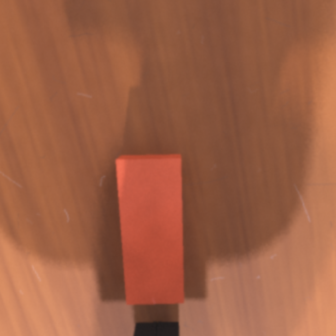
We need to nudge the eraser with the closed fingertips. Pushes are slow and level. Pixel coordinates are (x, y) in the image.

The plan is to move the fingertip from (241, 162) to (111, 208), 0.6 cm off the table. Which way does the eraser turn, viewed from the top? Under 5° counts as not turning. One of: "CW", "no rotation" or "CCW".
CCW
